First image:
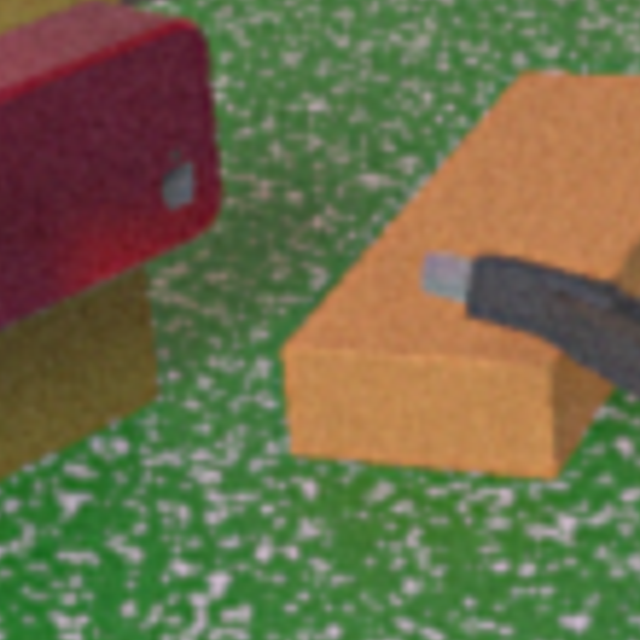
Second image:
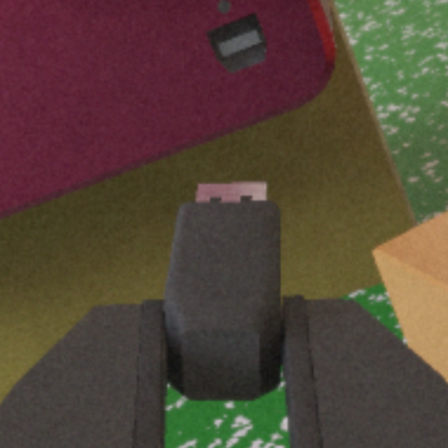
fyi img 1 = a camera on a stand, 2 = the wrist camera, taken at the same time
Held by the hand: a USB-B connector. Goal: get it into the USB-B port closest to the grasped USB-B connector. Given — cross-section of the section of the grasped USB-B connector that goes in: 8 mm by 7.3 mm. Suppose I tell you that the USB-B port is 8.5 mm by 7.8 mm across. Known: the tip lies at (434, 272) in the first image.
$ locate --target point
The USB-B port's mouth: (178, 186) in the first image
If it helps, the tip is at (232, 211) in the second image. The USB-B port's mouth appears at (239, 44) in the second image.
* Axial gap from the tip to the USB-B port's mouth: 66 mm
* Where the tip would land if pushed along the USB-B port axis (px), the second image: (243, 66)
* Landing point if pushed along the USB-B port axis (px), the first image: (177, 204)
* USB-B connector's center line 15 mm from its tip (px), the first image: (499, 289)
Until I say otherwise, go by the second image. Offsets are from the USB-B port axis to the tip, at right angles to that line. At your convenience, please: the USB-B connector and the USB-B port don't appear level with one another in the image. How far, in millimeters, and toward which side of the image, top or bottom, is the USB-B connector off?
Toward the bottom, 4 mm
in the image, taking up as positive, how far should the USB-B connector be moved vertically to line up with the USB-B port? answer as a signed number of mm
+4 mm
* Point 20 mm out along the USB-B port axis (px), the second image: (236, 78)
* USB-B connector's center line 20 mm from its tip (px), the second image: (227, 276)
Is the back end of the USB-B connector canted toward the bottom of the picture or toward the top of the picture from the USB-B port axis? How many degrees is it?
0°
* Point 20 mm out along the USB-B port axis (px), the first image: (252, 205)
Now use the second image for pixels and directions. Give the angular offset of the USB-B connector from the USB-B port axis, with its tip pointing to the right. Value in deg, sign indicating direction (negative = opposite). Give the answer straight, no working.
0
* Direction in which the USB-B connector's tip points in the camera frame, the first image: [-0.68, -0.18, 0.71]
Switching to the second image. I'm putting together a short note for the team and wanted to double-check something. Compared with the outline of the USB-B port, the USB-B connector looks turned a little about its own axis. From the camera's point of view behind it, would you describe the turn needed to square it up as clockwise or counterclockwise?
Counterclockwise
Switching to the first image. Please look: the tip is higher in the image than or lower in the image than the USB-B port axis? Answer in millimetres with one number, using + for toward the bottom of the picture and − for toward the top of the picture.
3
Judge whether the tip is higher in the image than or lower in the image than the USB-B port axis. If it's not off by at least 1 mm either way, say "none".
Lower
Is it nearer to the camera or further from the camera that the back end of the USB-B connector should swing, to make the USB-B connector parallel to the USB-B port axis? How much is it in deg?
0°
